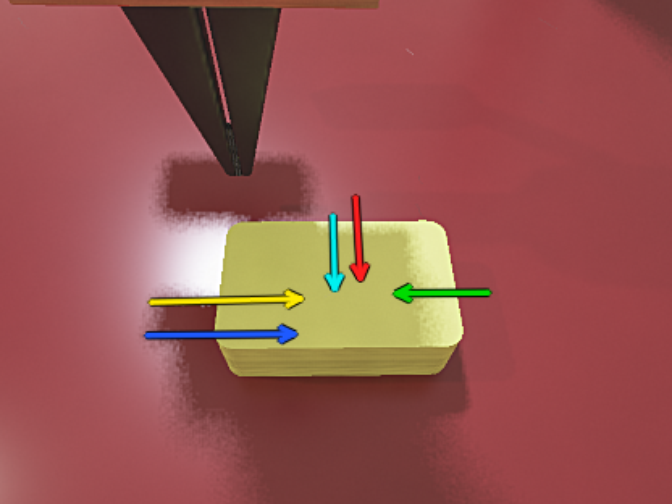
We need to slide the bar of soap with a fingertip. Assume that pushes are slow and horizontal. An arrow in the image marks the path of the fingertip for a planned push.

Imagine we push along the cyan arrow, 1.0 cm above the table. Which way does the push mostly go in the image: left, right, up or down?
down

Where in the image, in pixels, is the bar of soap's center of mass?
(336, 297)

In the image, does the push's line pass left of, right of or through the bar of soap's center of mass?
Through it

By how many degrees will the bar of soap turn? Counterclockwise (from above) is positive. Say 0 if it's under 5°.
0
